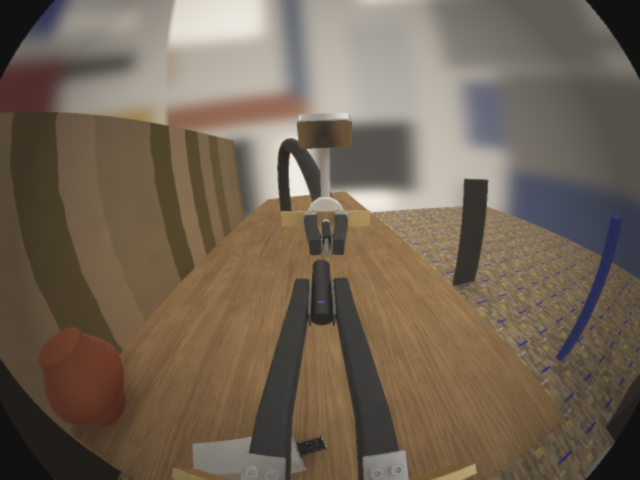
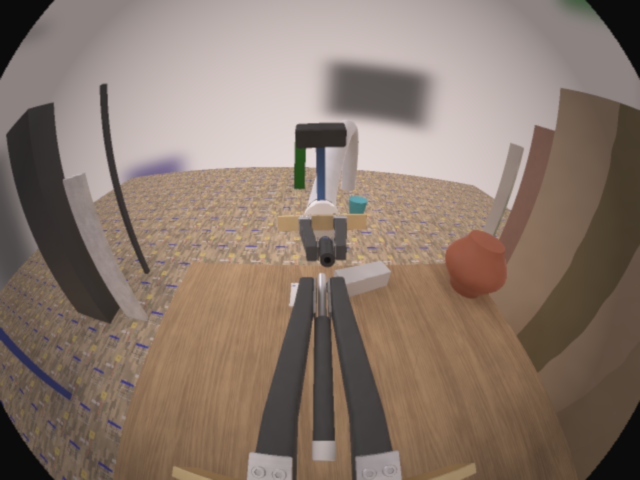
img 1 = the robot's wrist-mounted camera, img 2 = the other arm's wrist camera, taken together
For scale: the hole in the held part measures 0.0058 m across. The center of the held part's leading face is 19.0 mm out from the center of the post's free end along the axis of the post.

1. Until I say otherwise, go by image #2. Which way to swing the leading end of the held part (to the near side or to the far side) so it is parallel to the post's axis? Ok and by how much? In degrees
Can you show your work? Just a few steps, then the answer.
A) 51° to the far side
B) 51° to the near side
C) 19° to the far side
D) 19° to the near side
Leading end at (327, 260)
30 mm back along its center line: (325, 247)
If it were straight, that would be at (326, 237)
The difference has a component of 8.8 px to the far side
At about 0.9 px/mm, that's 8.8 / 0.9 = 9.8 mm
Its back end leans asin(9.8 / 30) = 19° that way, so its leading end points to the near side
Final answer: C

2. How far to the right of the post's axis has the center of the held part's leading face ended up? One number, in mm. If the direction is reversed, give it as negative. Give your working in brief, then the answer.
Leading end at (327, 260), post at (321, 275)
Gap along the axis ≈ 19.0 mm
Pushed straight on, it lands at (328, 277)
Its miss has a component of 6.3 px right
Scale that way ≈ 1.41 px/mm
Offset = 6.3 / 1.41 = 4.5 mm
Final answer: 4.5

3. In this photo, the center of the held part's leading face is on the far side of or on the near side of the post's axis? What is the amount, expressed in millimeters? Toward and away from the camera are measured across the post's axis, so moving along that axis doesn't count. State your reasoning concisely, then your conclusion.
Image #2: leading end at (327, 260), post at (321, 275)
Image #1: leading end at (321, 265), post at (327, 254)
Let g be the gap along the axis, d the offset away from image #2's camera, and s the offset to the right in image #2
s ≈ 4.5 mm
In image #2 it looks 12.1 mm out along the axis: 0.71 g - 0.7 d + 0.01 s = 12.1
In image #1 it looks 8.3 mm out along the axis: 0.35 g + 0.94 d - 0.04 s = 8.3
Solving: g = 18.9 mm, d = 2.0 mm
Final answer: 2.0 mm to the far side

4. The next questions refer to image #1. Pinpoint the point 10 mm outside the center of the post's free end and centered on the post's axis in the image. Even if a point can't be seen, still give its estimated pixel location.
(327, 258)

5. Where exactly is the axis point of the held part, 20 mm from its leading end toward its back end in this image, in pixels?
(321, 286)

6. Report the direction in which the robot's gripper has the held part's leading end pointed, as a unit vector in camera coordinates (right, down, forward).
[-0.01, -0.58, 0.81]

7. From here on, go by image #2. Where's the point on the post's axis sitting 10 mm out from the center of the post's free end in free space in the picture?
(321, 266)

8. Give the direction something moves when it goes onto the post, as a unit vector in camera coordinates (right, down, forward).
[0.00, 0.59, -0.81]

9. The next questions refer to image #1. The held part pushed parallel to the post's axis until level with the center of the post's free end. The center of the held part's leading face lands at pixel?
(321, 256)
